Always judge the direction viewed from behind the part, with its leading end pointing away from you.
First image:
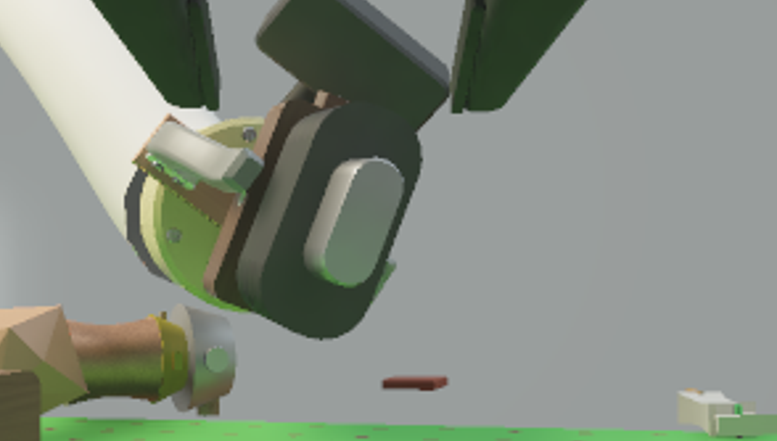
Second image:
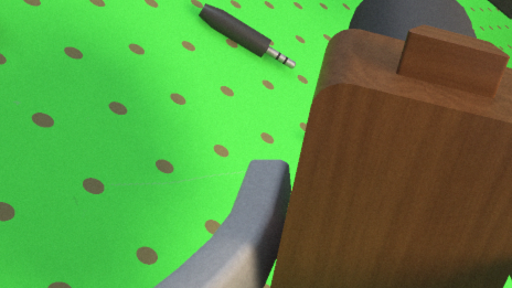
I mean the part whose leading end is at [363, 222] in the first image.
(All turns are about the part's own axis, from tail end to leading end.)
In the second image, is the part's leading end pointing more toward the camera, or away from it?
Away

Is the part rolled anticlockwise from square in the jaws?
No
